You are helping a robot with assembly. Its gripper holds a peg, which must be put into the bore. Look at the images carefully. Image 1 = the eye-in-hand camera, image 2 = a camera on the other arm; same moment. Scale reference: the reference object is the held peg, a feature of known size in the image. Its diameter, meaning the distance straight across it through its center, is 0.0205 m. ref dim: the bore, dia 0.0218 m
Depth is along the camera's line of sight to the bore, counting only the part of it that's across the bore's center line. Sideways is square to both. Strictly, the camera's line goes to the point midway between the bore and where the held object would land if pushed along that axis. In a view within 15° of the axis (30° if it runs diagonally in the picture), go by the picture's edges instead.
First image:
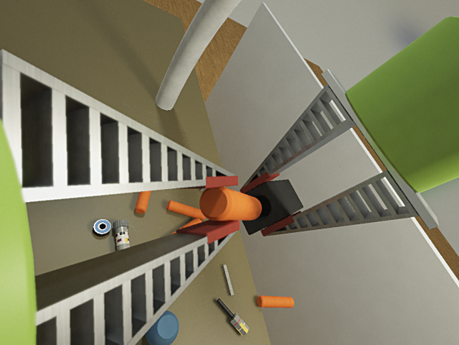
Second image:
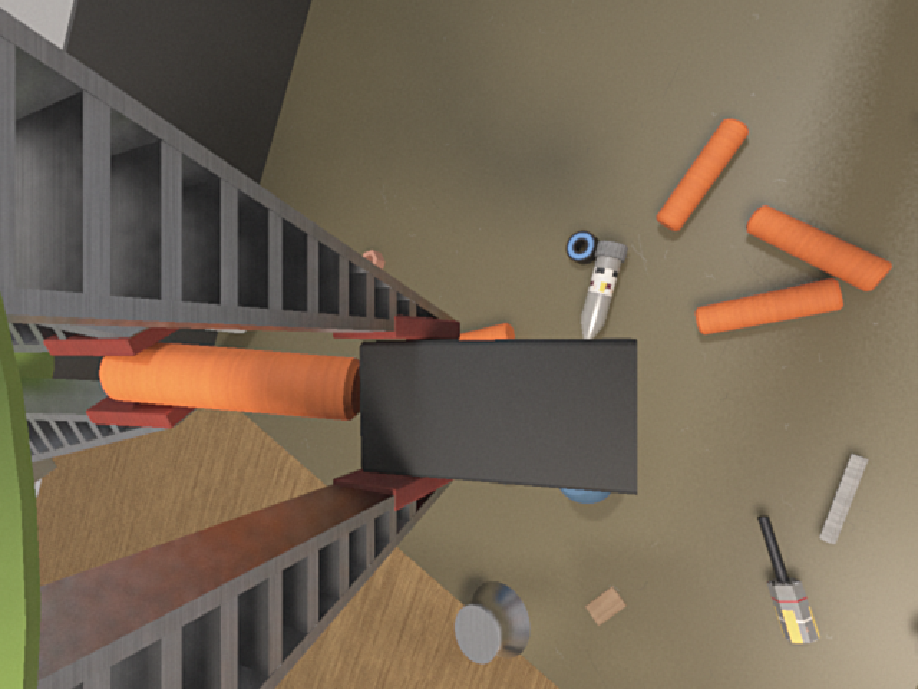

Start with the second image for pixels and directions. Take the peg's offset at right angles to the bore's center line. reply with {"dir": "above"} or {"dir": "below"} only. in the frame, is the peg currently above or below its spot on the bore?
{"dir": "above"}
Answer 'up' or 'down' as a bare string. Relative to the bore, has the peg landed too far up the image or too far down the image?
up
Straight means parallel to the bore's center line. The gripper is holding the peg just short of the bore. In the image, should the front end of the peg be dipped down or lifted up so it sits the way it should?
up
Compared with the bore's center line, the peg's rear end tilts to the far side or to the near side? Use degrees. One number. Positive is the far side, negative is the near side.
-13.3
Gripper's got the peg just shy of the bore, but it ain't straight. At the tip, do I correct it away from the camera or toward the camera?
Toward
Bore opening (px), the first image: [258, 206]
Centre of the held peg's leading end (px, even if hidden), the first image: [250, 208]
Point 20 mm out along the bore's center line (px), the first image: [249, 209]
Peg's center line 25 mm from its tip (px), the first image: [242, 207]
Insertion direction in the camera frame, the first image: [0.48, 0.00, 0.87]
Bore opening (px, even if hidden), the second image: [386, 396]
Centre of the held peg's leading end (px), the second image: [359, 389]
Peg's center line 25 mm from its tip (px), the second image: [284, 383]
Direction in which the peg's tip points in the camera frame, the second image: [0.99, 0.07, -0.08]
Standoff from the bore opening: 11.2 mm
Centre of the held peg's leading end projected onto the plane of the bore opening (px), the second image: [390, 390]
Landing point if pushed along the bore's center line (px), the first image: [255, 206]
